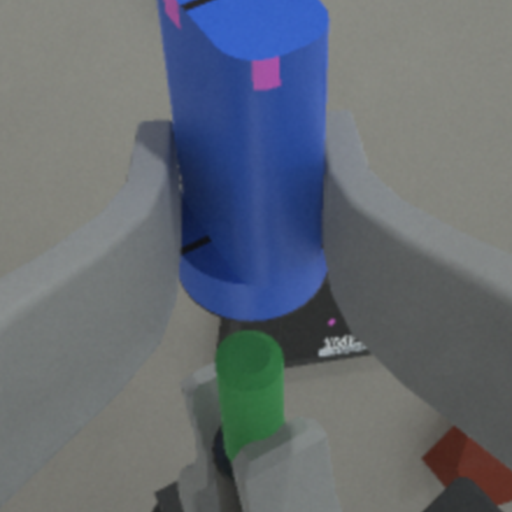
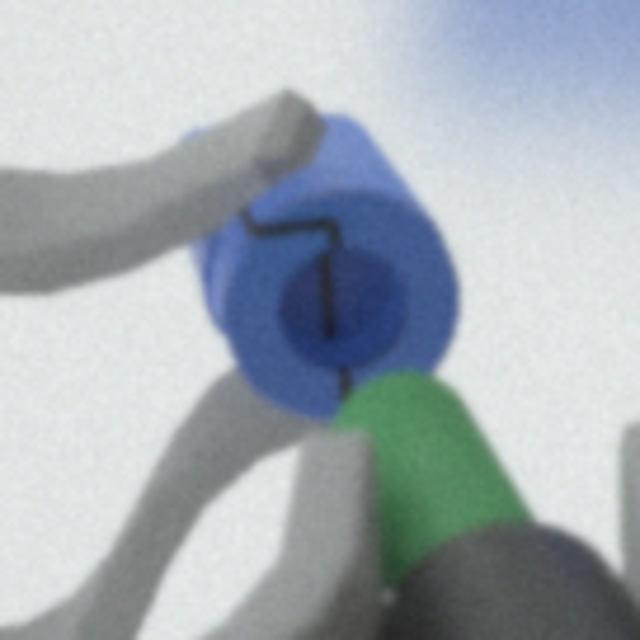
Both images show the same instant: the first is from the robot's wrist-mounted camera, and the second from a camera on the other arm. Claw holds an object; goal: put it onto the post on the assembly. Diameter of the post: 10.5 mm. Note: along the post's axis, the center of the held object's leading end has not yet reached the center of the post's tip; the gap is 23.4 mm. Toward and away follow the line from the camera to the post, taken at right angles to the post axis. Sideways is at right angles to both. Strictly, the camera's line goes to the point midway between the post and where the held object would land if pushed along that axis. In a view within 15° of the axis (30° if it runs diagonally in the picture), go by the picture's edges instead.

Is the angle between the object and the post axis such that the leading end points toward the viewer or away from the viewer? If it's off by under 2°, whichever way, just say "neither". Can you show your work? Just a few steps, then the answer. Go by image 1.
If it were straight, the object would be seen about 36° from end-on
It's seen about 36° from end-on
Its back end leans 36 - 36 = 0°
Final answer: neither
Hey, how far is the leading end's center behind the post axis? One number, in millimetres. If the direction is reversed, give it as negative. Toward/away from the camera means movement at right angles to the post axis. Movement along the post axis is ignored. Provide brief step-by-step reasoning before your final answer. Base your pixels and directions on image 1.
Image 1: leading end at (251, 258), post at (248, 353)
Image 2: leading end at (343, 309), post at (397, 429)
Let g be the gap along the axis, d the offset away from image 1's camera, and s the offset to the right in image 1
s ≈ 1.3 mm
In image 1 it looks 12.3 mm out along the axis: 0.51 g + 0.86 d - 0.01 s = 12.3
In image 2 it looks 0.5 mm across the axis (right is positive): 1.0 d - 0.1 s = 0.5
Solving: g = 23.1 mm, d = 0.6 mm
Final answer: 0.6
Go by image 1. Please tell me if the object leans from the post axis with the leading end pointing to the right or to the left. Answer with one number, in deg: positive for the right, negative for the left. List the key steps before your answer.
Leading end at (251, 258)
30 mm back along its center line: (242, 98)
If it were straight, that would be at (242, 98)
The difference has a component of 0.0 px to the left
At about 9.03 px/mm, that's 0.0 / 9.03 = 0.0 mm
Its back end leans asin(0.0 / 30) = 0° that way
Final answer: 0
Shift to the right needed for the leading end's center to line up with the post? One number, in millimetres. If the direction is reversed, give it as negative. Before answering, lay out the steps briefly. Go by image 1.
Leading end at (251, 258), post at (248, 353)
Gap along the axis ≈ 23.4 mm
Pushed straight on, it lands at (256, 349)
Its miss has a component of 8.4 px to the right
Scale that way ≈ 6.64 px/mm
Offset = 8.4 / 6.64 = 1.3 mm
Final answer: -1.3
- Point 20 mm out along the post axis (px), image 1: (243, 277)
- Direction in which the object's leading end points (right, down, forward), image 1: [0.09, 0.70, 0.71]
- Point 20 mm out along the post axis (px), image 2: (352, 338)
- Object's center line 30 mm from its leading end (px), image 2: (293, 212)
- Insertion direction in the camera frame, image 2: [0.19, 0.38, -0.90]
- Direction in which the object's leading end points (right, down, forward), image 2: [0.19, 0.38, -0.90]
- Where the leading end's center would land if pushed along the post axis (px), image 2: (396, 411)
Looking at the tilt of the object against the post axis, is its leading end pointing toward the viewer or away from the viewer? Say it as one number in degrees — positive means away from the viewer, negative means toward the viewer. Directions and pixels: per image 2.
0
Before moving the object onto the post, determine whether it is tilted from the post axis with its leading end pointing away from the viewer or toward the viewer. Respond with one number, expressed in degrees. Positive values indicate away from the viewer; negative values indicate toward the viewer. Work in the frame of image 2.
0
